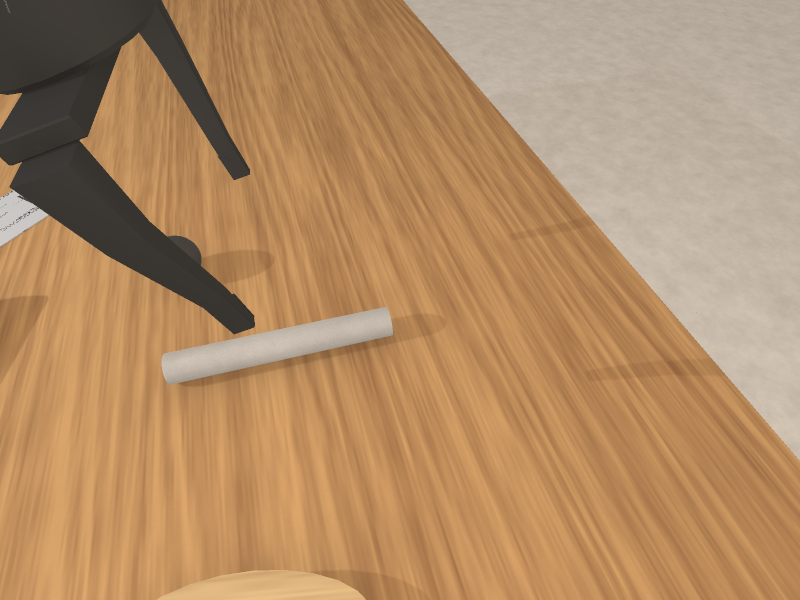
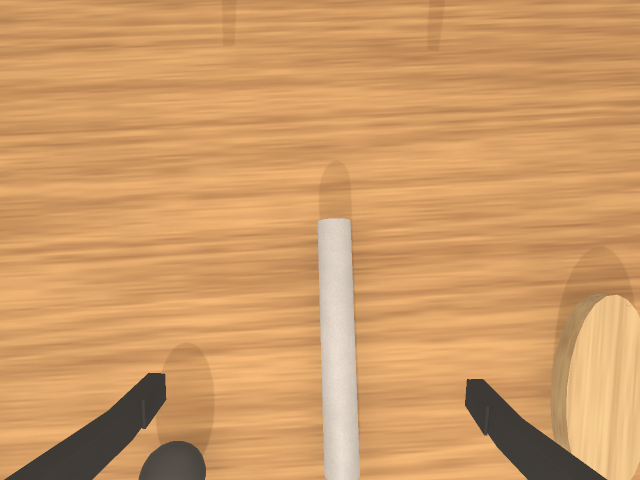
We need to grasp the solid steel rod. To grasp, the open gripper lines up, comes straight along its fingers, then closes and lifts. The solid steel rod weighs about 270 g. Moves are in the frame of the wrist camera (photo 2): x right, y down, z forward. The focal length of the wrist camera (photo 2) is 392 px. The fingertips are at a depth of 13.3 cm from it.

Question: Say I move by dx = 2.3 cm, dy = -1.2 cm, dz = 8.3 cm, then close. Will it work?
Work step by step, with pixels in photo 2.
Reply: Open fingertips: (265, 308) and (450, 311)
Their height above the table: 0.5 cm
Way in: clear.
The fingers overlap it by 1.5 cm from their tips.
Width at the pads: 1.8 cm
Once gripped, the pads press on it head-on.
Weight: about 270 g
Center of mass: (337, 343)
The pads can hold that.
Answer: Yes
